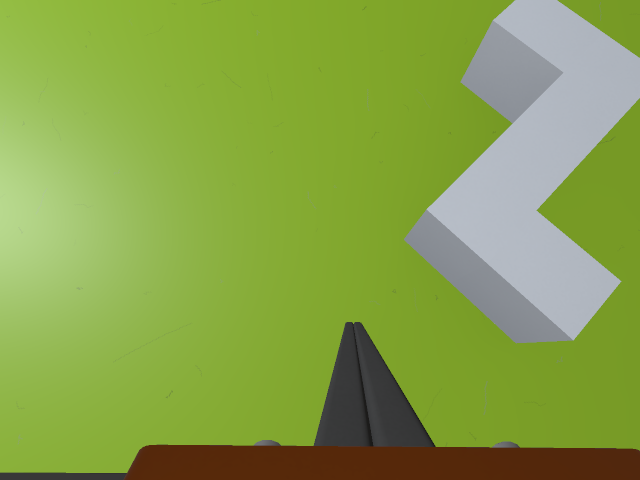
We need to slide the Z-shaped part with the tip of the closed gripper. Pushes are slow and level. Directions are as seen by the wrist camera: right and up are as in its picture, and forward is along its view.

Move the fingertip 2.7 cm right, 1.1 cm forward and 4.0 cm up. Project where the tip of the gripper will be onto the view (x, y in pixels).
[436, 201]

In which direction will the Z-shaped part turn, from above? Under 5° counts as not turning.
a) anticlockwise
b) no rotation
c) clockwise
c

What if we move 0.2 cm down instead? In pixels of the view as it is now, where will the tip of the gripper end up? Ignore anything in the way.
[352, 342]
